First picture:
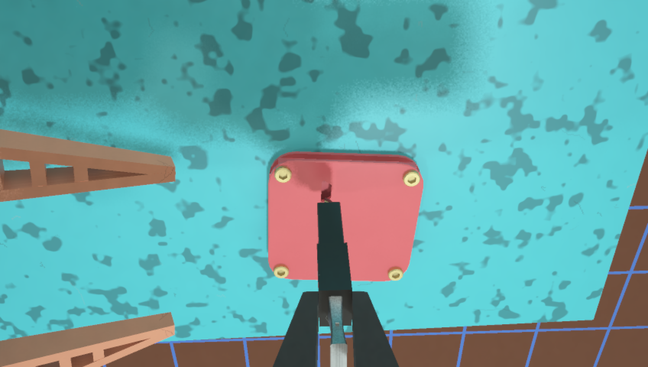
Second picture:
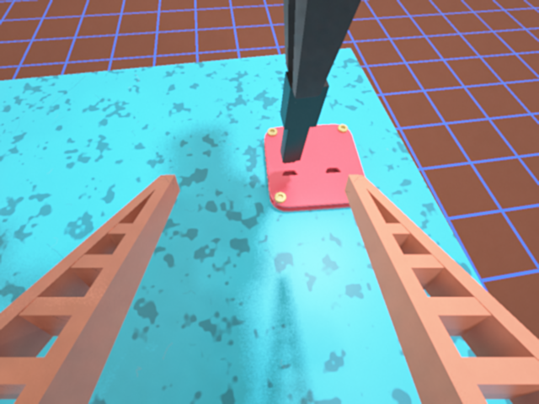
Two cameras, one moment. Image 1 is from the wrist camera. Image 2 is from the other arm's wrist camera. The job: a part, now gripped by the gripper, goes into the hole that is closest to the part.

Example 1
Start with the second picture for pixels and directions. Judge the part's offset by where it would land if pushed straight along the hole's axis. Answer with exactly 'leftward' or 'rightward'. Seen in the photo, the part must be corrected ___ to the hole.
rightward
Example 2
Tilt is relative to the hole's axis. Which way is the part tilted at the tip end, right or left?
Left
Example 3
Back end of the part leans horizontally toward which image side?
Right
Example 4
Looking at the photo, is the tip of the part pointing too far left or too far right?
It's pointing too far left.
